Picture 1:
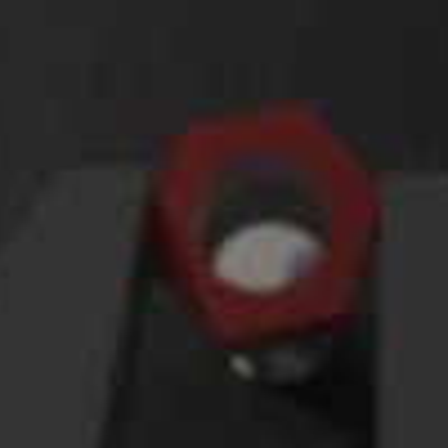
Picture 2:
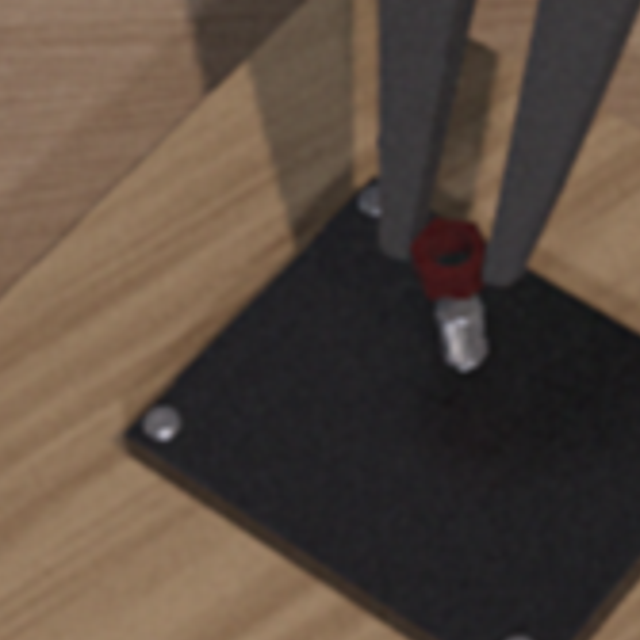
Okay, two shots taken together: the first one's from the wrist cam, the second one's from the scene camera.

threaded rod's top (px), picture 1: [270, 282]
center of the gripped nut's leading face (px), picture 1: [267, 244]
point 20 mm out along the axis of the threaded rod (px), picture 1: [260, 210]
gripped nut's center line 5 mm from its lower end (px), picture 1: [264, 225]
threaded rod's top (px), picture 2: [458, 305]
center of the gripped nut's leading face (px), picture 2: [453, 271]
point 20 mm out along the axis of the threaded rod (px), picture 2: [450, 239]
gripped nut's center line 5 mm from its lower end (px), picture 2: [451, 254]
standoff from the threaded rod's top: 10.7 mm
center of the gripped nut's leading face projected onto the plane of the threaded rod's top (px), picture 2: [457, 305]
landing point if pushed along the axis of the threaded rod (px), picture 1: [272, 281]
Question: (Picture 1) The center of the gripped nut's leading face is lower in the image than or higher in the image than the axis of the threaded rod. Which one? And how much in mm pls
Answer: higher, 0.1 mm
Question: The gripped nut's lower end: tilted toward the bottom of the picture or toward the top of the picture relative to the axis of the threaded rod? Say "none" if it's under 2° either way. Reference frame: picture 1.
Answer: none
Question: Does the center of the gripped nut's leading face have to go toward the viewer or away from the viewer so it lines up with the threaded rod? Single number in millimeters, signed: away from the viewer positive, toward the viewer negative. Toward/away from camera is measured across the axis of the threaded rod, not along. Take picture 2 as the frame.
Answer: 0.0
